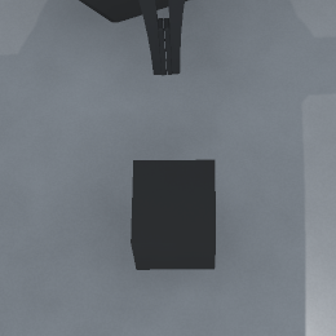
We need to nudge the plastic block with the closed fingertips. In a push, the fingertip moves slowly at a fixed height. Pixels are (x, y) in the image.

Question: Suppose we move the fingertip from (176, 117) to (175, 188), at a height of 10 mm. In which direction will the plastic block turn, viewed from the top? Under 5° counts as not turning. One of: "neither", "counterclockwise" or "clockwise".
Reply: neither
